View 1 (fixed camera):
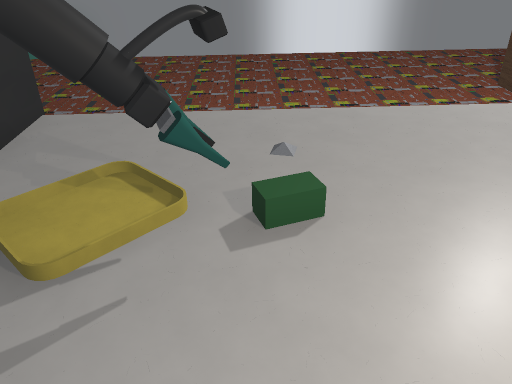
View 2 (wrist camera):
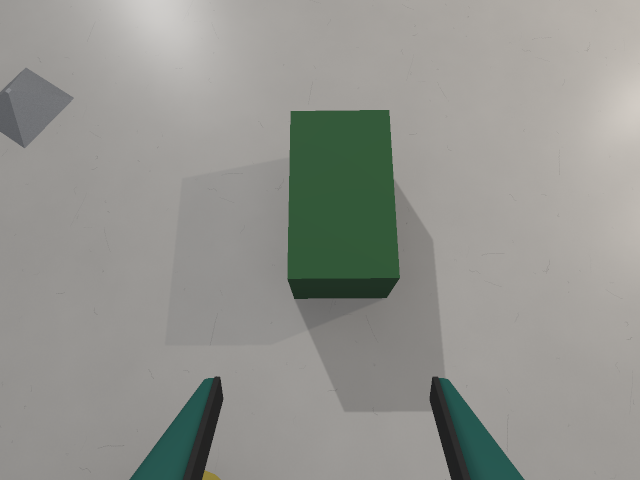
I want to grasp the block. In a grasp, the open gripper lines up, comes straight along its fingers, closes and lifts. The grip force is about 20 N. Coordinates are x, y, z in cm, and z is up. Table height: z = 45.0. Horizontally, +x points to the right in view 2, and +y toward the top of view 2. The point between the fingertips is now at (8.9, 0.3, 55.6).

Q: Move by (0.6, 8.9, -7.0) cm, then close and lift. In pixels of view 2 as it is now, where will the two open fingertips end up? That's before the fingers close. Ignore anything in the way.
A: (275, 205) and (397, 204)

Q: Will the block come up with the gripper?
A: Yes.
